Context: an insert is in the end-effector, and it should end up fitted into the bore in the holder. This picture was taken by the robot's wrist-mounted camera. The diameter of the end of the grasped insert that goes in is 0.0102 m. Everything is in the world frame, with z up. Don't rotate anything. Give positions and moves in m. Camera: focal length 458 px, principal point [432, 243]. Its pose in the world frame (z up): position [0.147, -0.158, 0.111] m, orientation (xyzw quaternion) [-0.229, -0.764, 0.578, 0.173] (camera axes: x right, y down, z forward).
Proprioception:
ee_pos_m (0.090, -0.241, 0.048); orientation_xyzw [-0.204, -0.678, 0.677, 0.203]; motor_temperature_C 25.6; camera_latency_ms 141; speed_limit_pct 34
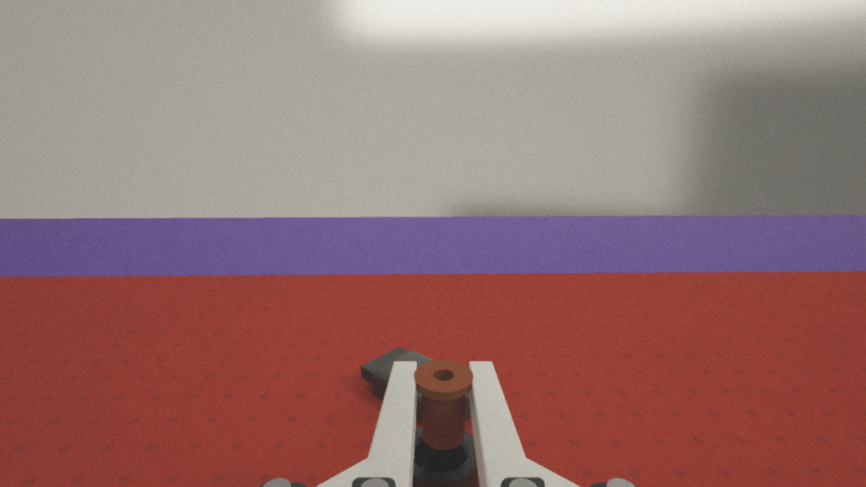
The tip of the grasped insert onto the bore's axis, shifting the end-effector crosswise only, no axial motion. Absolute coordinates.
(0.091, -0.242, 0.048)

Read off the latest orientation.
[-0.204, -0.678, 0.677, 0.203]
